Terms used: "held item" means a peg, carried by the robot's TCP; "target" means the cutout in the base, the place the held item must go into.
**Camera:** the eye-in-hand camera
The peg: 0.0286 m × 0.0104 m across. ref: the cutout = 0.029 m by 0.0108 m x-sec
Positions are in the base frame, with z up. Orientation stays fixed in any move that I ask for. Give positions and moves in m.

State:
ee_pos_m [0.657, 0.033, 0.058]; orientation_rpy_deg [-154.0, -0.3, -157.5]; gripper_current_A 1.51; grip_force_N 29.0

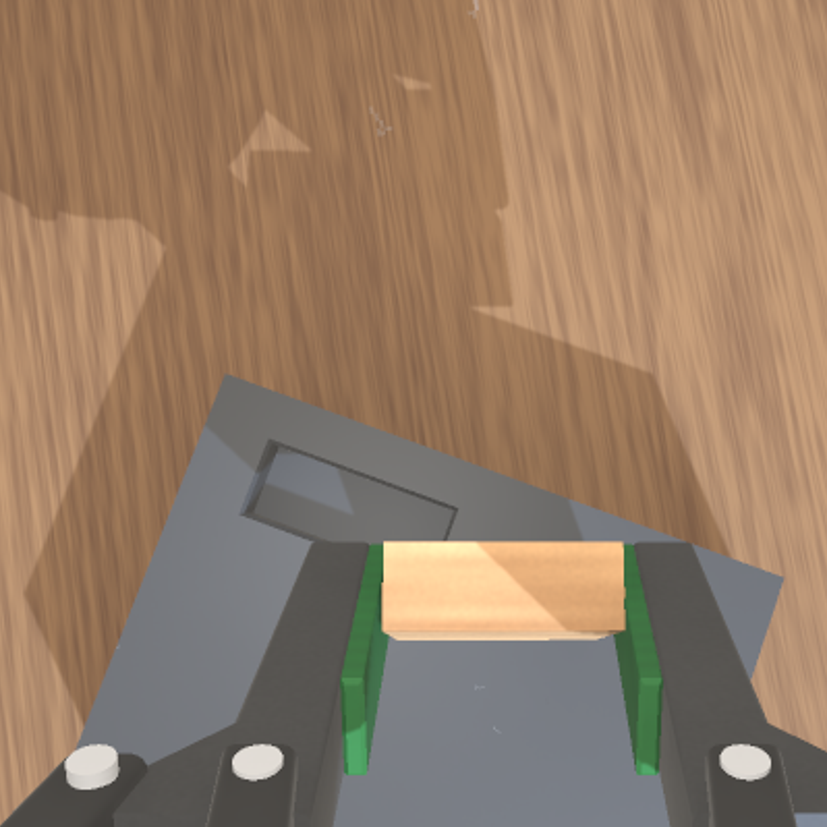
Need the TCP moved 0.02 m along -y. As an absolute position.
[0.657, 0.013, 0.058]
